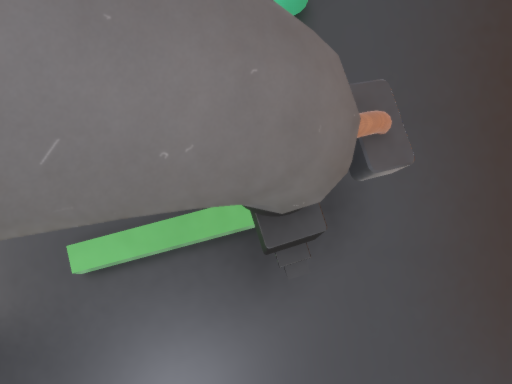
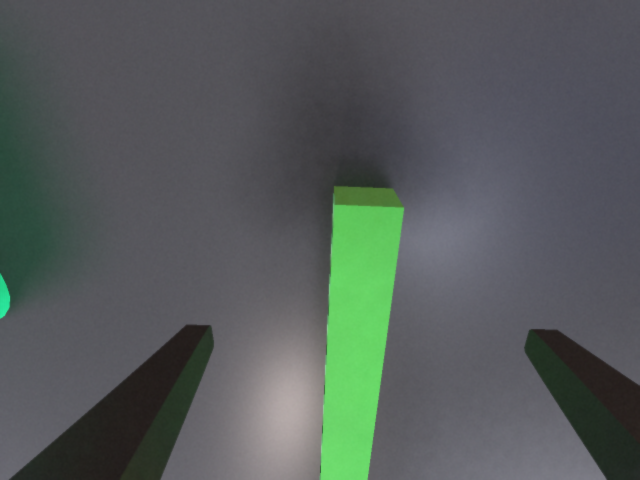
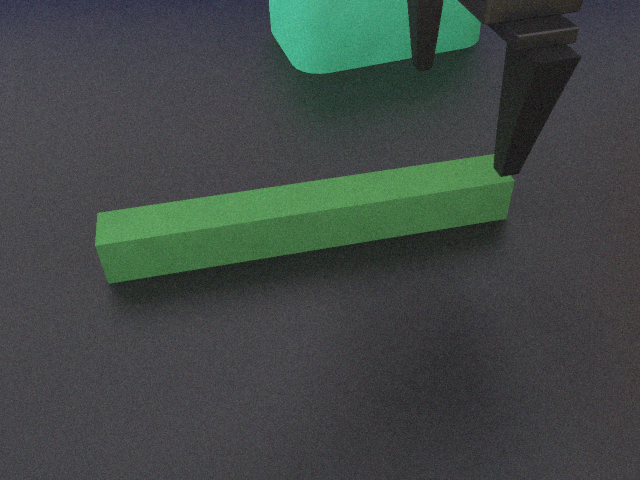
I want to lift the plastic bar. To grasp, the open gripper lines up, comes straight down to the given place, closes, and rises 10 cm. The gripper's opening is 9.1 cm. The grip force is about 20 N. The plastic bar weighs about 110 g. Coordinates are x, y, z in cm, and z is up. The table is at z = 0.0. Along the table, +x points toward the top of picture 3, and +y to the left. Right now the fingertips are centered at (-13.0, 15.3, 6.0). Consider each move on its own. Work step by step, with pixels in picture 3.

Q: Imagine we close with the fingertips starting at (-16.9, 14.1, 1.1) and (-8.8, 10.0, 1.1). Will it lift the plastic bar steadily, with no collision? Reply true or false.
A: Open fingertips: (486, 244) and (531, 147)
Their height above the table: 1.1 cm
Way in: clear.
The fingers overlap it by 1.4 cm from their tips.
They only catch its edge, so the first finger pushes it aside.
Answer: false

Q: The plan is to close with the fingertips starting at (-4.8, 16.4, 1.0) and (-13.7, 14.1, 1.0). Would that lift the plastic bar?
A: Open fingertips: (412, 115) and (473, 203)
Their height above the table: 1.0 cm
Way in: a finger hits the plastic bar at (487, 185).
Answer: No.

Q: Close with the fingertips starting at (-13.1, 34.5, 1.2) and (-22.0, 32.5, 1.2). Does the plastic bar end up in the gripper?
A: Open fingertips: (85, 202) and (77, 331)
Their height above the table: 1.2 cm
Way in: clear.
Between the pads: nothing. They close 0.6 cm to the side of it.
Answer: No.

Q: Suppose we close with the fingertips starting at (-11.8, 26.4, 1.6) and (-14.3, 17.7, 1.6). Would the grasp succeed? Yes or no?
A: Open fingertips: (240, 177) and (407, 204)
Their height above the table: 1.6 cm
Way in: a finger hits the plastic bar at (420, 188).
Answer: No

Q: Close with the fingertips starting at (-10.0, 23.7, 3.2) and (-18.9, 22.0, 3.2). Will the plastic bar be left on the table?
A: Open fingertips: (288, 133) and (320, 244)
Their height above the table: 3.2 cm
Way in: clear.
Between the pads: nothing. They close 0.7 cm short of it.
Answer: Yes
